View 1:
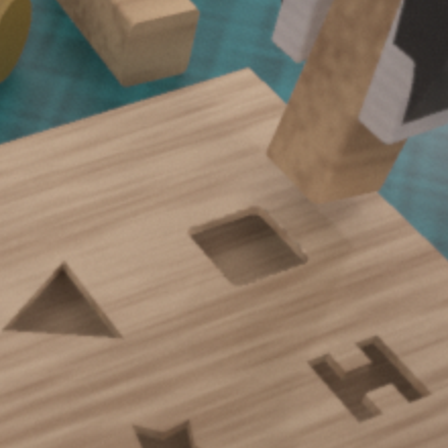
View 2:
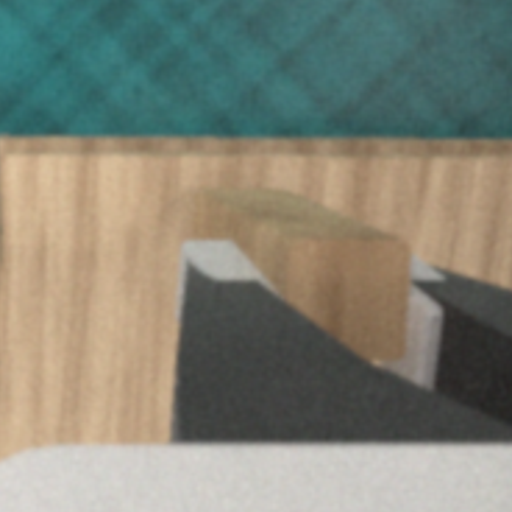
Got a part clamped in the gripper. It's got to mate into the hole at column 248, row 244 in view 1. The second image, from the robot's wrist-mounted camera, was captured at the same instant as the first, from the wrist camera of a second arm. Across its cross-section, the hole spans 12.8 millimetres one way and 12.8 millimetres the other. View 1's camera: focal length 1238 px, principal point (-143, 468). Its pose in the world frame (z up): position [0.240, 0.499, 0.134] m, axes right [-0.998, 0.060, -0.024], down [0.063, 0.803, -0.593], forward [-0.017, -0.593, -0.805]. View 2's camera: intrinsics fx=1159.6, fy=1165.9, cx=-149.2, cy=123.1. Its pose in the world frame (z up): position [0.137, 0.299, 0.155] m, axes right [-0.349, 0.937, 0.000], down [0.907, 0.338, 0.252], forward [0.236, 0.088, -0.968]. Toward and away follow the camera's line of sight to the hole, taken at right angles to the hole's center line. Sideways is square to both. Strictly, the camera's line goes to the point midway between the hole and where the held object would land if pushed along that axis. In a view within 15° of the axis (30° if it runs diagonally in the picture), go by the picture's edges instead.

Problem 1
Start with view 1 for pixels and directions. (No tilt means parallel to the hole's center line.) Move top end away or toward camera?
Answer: toward
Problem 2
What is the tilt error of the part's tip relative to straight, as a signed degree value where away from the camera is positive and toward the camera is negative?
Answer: -6°
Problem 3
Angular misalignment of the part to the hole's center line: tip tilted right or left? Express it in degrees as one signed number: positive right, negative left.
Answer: -6
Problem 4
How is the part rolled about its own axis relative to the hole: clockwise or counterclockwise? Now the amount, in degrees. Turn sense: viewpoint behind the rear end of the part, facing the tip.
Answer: 0°
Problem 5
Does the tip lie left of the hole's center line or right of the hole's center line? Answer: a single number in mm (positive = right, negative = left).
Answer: 6.5
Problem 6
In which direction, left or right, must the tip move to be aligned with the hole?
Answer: left
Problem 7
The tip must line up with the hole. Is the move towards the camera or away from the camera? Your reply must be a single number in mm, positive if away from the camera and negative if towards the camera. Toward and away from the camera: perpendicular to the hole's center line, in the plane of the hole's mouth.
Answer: -13.1
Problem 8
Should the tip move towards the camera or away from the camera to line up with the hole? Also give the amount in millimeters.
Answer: towards, 13.1 mm
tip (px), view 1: (322, 170)
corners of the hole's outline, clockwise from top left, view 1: (185, 229), (260, 204), (312, 260), (235, 287)
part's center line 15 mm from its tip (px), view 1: (367, 79)
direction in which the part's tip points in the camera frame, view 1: [-0.11, 0.63, 0.77]
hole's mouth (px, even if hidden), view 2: (250, 322)
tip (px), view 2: (241, 237)
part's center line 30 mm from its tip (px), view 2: (341, 297)
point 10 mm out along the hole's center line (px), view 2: (276, 355)
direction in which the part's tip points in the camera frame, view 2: [-0.01, -0.11, 0.99]
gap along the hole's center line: 5.2 mm
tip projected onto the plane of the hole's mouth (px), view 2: (229, 224)
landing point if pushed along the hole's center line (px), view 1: (312, 198)
